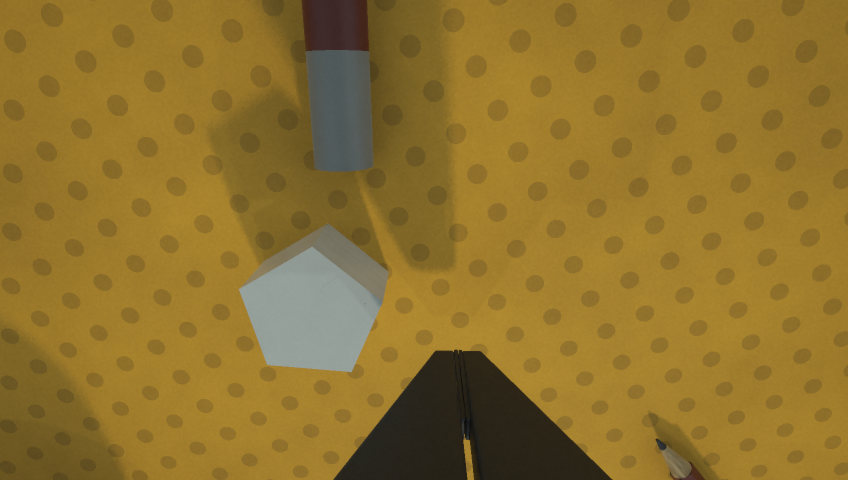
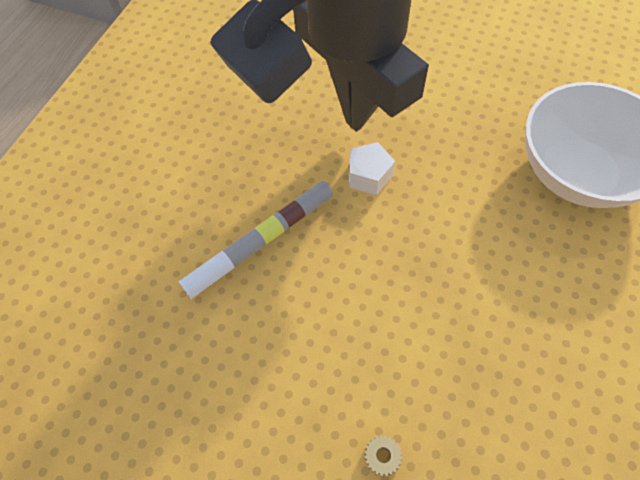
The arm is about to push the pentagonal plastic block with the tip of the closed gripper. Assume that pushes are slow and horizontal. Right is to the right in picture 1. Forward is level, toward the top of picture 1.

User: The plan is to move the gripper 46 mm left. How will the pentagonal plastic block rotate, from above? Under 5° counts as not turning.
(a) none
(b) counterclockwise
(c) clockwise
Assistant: c

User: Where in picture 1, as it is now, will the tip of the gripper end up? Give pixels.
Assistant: (304, 356)

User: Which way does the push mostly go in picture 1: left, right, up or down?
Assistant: left

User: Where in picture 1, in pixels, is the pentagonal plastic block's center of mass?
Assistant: (318, 299)
